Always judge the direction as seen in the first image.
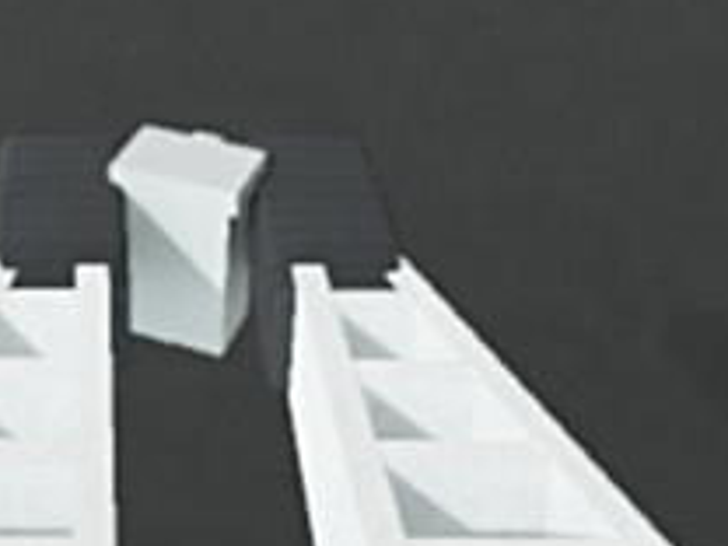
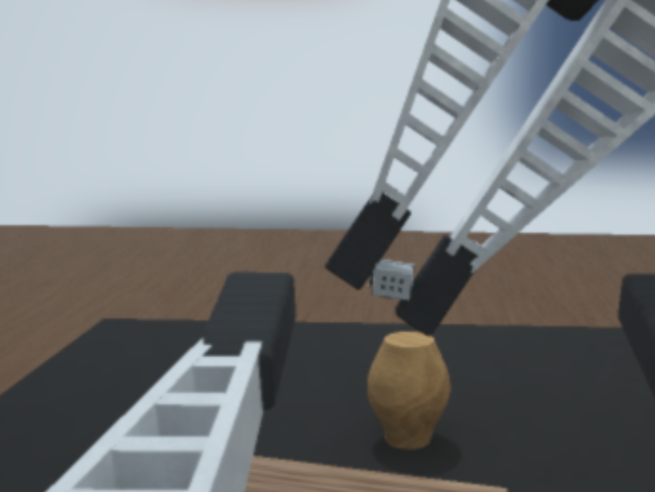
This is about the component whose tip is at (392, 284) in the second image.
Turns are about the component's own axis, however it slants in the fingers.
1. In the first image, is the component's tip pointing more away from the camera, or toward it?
Away

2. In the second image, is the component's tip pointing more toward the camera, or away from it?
Toward

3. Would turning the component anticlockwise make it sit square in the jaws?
Yes

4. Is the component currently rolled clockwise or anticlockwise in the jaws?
Clockwise
